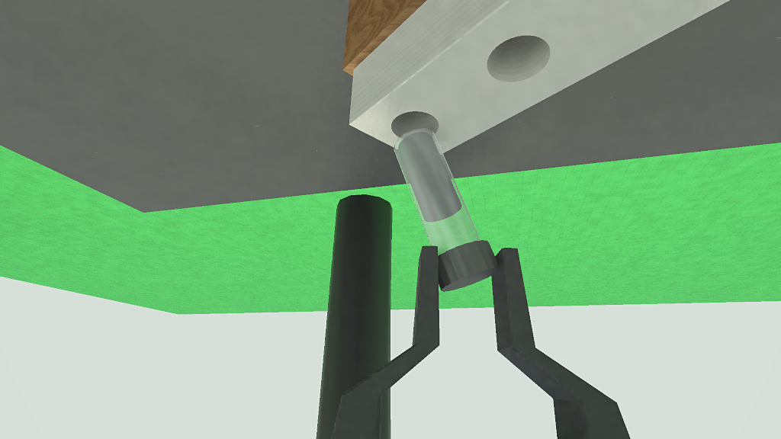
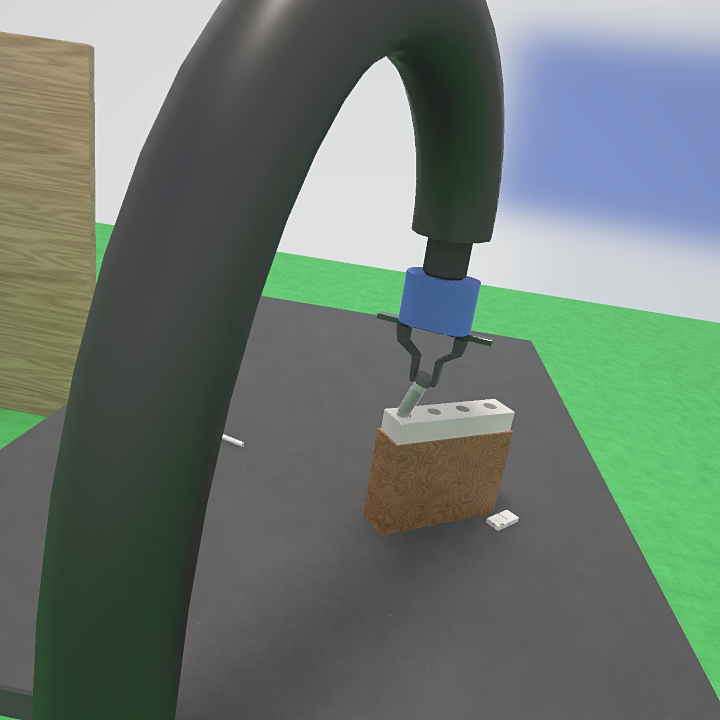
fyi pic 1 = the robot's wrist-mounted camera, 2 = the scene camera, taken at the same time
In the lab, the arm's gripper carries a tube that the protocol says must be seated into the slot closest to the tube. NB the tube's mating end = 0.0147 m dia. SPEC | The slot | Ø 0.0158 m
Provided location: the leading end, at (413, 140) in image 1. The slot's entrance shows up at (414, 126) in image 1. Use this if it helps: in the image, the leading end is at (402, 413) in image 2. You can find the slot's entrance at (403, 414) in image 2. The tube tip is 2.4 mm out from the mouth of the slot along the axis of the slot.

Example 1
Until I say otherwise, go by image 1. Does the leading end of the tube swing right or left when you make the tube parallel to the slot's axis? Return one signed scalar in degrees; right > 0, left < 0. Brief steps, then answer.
Leading end at (413, 140)
50 mm back along its center line: (469, 277)
If it were straight, that would be at (412, 285)
The difference has a component of 57.5 px right
At about 3.45 px/mm, that's 57.5 / 3.45 = 16.7 mm
Its rear end leans asin(16.7 / 50) = 20° that way, so its leading end points left
Answer: 20
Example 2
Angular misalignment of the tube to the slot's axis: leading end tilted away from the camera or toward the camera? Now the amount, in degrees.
Toward, 2°
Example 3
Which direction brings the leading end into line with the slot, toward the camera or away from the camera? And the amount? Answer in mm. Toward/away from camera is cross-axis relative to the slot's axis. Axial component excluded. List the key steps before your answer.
Image 1: leading end at (413, 140), slot at (414, 126)
Image 2: leading end at (402, 413), slot at (403, 414)
Let g be the gap along the axis, d the offset away from image 1's camera, and s the offset to the right in image 1
s ≈ -0.5 mm
In image 1 it looks 4.6 mm out along the axis: 0.8 g + 0.6 d = 4.6
In image 2 it looks 0.4 mm out along the axis: 0.91 g - 0.41 d - 0.08 s = 0.4
Solving: g = 2.4 mm, d = 4.5 mm
Answer: Toward, 4.5 mm
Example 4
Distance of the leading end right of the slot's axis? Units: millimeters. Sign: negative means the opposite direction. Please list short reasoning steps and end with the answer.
Leading end at (413, 140), slot at (414, 126)
Gap along the axis ≈ 2.4 mm
Pushed straight in, it lands at (413, 134)
Its miss has a component of 1.4 px left
Scale that way ≈ 2.97 px/mm
Offset = 1.4 / 2.97 = 0.5 mm
Answer: -0.5
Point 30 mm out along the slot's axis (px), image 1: (414, 209)
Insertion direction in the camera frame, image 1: [0.03, -0.92, 0.39]
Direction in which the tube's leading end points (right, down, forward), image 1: [-0.31, -0.88, 0.36]
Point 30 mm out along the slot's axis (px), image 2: (408, 388)
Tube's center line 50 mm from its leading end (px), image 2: (425, 376)
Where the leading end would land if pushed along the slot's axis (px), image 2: (402, 415)
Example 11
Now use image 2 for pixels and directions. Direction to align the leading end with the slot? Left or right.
Right
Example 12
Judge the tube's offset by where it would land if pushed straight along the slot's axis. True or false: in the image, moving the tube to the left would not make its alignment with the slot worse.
False
